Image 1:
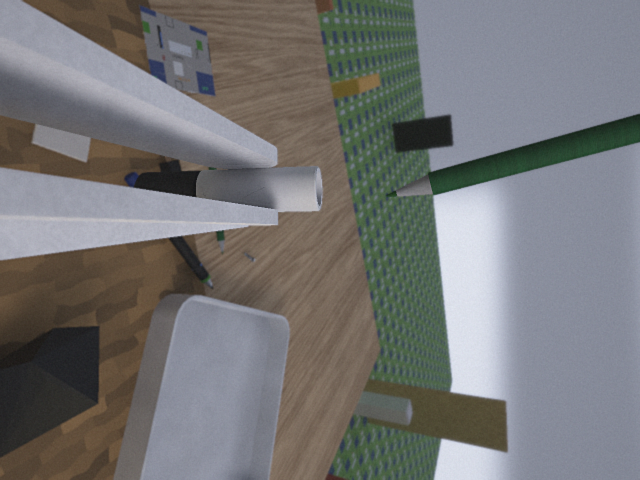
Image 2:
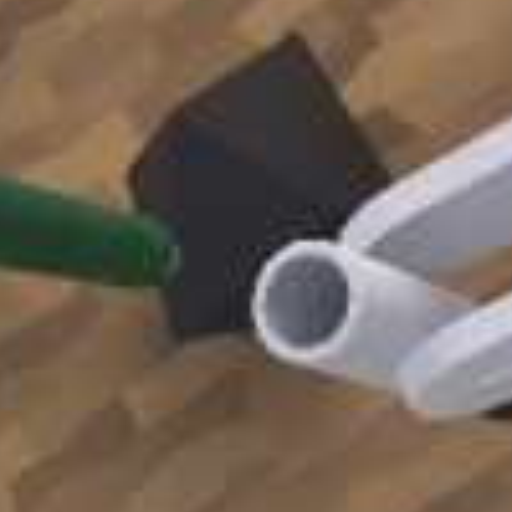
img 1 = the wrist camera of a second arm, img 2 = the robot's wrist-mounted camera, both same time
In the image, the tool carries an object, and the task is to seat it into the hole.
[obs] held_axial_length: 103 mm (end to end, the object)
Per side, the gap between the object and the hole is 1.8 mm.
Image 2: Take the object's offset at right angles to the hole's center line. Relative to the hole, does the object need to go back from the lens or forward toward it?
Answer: Forward toward the lens, 4 mm.
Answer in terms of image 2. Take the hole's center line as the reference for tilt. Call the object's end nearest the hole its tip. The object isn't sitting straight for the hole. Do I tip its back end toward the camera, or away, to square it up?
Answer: Away
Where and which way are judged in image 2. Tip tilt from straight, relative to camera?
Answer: 16° away from the camera.
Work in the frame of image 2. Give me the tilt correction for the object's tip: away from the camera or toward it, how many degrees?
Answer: Toward the camera, 16°
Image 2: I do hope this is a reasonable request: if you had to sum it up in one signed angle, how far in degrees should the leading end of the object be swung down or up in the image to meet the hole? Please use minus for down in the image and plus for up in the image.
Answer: -2°
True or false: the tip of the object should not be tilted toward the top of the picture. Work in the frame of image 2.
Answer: True
